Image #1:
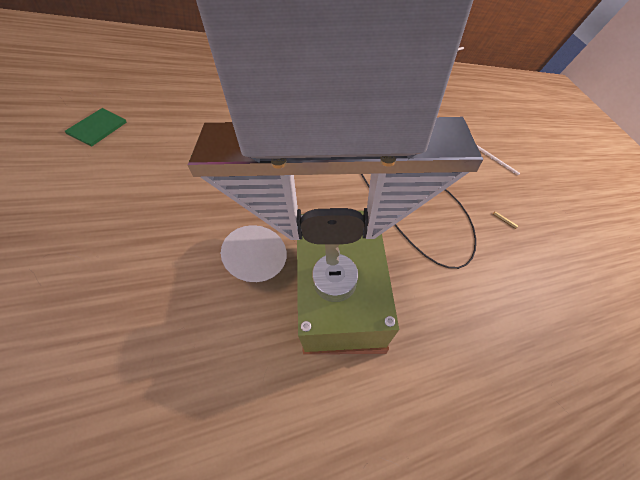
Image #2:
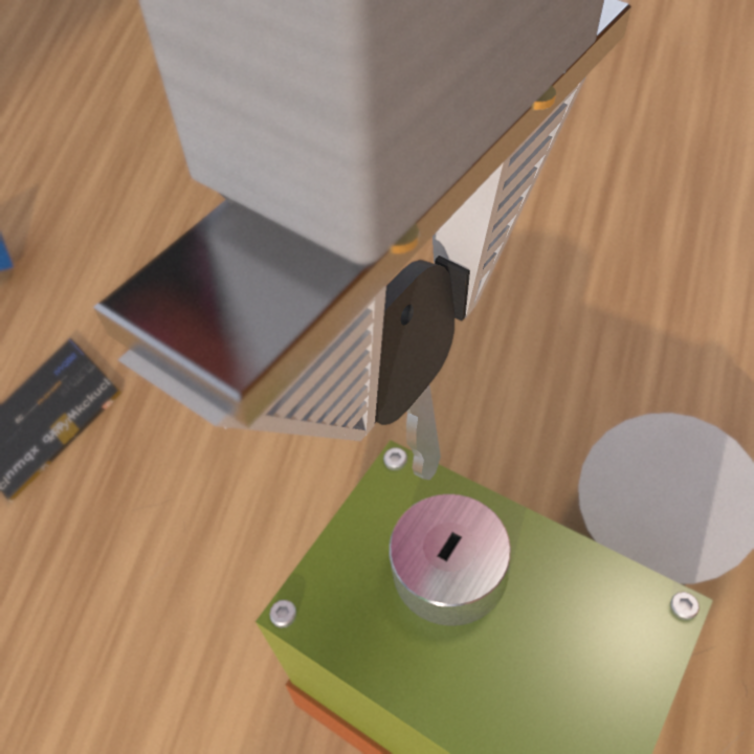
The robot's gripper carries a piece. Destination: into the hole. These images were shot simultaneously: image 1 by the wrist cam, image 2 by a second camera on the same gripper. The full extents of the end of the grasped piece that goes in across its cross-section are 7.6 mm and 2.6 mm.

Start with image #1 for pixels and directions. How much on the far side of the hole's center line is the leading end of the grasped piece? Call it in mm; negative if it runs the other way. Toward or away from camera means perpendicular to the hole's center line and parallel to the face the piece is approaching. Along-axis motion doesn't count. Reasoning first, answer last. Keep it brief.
Image #1: leading end at (332, 263), hole at (335, 273)
Image #2: leading end at (428, 473), hole at (449, 546)
Let g be the gap along the axis, d the offset away from image #1's camera, and s the offset to the right in image #1
s ≈ -1.4 mm
In image #1 it looks 5.9 mm out along the axis: 0.42 g + 0.91 d + 0.01 s = 5.9
In image #2 it looks 16.5 mm out along the axis: 0.43 g - 0.53 d - 0.73 s = 16.5
Solving: g = 28.0 mm, d = -6.4 mm
Answer: -6.4
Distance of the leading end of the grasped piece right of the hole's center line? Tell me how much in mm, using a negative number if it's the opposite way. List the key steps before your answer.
Leading end at (332, 263), hole at (335, 273)
Gap along the axis ≈ 28.1 mm
Pushed straight in, it lands at (333, 282)
Its miss has a component of 2.0 px left
Scale that way ≈ 1.49 px/mm
Offset = 2.0 / 1.49 = 1.3 mm
Answer: -1.3
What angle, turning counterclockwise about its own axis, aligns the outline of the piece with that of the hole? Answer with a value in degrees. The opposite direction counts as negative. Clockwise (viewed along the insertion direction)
3
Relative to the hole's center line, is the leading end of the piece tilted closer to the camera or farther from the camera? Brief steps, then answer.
Leading end at (332, 263)
50 mm back along its center line: (332, 220)
If it were straight, that would be at (332, 212)
The difference has a component of 7.6 px closer to the camera
At about 1.85 px/mm, that's 7.6 / 1.85 = 4.1 mm
Its rear end leans asin(4.1 / 50) = 5° that way, so its leading end points farther from the camera
Answer: Farther
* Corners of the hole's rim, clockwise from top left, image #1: (329, 271), (340, 271), (341, 275), (329, 275)
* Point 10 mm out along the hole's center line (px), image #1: (335, 266)
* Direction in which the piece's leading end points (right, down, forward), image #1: [0.05, 0.44, 0.90]
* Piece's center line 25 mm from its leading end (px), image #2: (415, 405)
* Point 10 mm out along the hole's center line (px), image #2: (449, 528)
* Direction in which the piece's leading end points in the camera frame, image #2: [0.15, 0.66, 0.74]
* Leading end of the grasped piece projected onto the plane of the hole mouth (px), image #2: (432, 529)
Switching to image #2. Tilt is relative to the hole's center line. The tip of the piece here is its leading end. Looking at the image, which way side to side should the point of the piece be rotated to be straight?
Left
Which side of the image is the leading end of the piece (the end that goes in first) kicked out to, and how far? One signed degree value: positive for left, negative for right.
-4°
